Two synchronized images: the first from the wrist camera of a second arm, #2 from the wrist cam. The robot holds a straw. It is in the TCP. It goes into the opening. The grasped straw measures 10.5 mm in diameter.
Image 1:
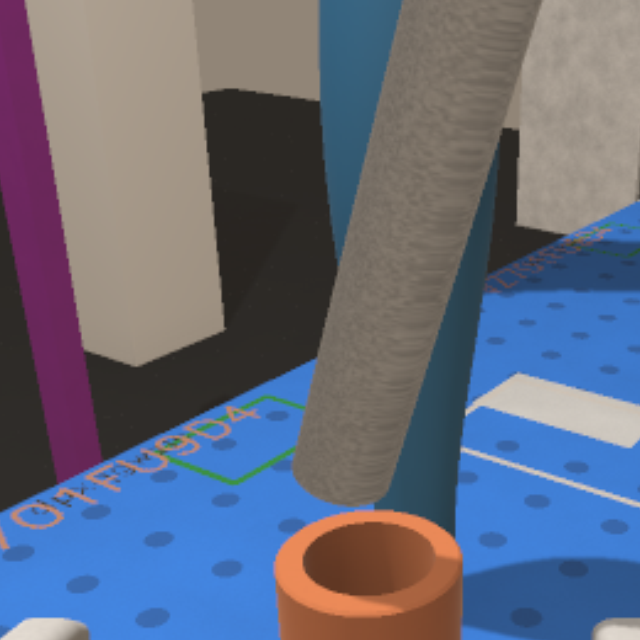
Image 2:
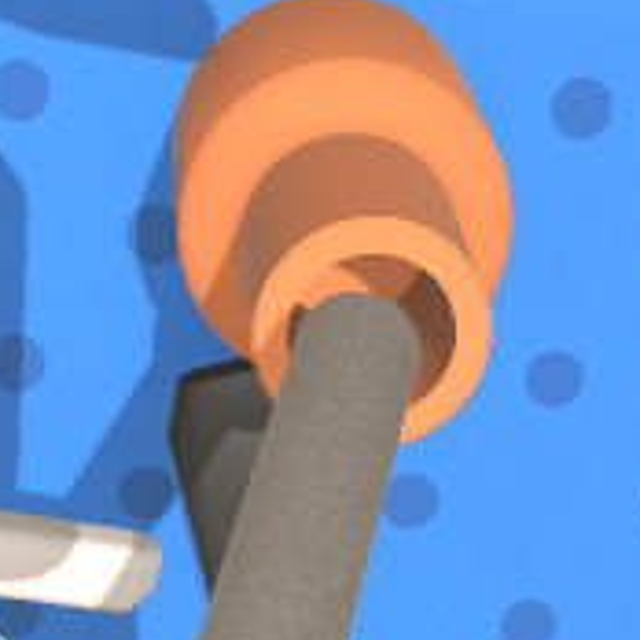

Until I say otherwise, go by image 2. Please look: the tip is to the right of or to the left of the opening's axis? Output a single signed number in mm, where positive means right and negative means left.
-1.3
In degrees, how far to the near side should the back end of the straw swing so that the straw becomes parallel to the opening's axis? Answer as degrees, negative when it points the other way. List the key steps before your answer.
Tip at [358, 347]
30 mm back along its center line: [300, 547]
If it were straight, that would be at [387, 471]
The difference has a component of 59.8 px to the far side
At about 12.53 px/mm, that's 59.8 / 12.53 = 4.8 mm
Its back end leans asin(4.8 / 30) = 9° that way, so its tip points to the near side
=> 9
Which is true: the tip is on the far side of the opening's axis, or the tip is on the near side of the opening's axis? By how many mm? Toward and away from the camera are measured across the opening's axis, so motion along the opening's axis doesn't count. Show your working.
Image 2: tip at [358, 347], opening at [371, 336]
Image 1: tip at [341, 473], opening at [369, 557]
Let g be the gap along the axis, d the offset away from image 2's camera, and s the offset to the right in image 2
s ≈ -1.3 mm
In image 2 it looks 0.6 mm out along the axis: 0.31 g + 0.95 d + 0.01 s = 0.6
In image 1 it looks 8.9 mm out along the axis: 0.83 g + 0.22 d + 0.51 s = 8.9
Solving: g = 12.4 mm, d = -3.4 mm
=> near side, 3.4 mm
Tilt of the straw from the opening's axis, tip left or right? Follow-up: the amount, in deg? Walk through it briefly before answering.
Tip at [358, 347]
30 mm back along its center line: [300, 547]
If it were straight, that would be at [387, 471]
The difference has a component of 103.4 px left
At about 13.45 px/mm, that's 103.4 / 13.45 = 7.7 mm
Its back end leans asin(7.7 / 30) = 15° that way, so its tip points right
=> right, 15 degrees
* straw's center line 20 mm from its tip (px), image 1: [385, 312]
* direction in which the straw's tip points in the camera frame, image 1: [-0.29, 0.77, 0.56]
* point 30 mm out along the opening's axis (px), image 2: [400, 452]
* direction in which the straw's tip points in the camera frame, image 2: [0.20, -0.63, 0.75]
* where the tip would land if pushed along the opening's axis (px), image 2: [348, 303]
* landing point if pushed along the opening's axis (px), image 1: [345, 570]
